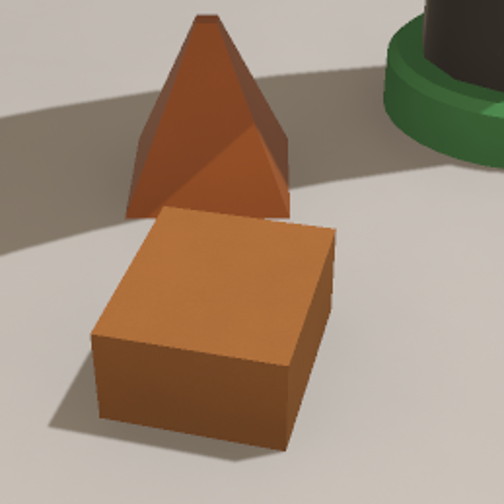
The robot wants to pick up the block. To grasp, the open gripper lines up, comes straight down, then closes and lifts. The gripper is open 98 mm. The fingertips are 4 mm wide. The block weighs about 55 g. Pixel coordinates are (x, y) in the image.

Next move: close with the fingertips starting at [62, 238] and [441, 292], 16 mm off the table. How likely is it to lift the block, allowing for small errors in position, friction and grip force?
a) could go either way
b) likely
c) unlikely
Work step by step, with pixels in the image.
Way in: clear.
The fingers overlap it by 9 mm from their tips.
Width at the pads: 44 mm
Once gripped, the pads press on it head-on.
Weight: about 55 g
Center of mass: [220, 321], 19 mm horizontally from the middle of where it's gripped
The pads can hold that.
Answer: b
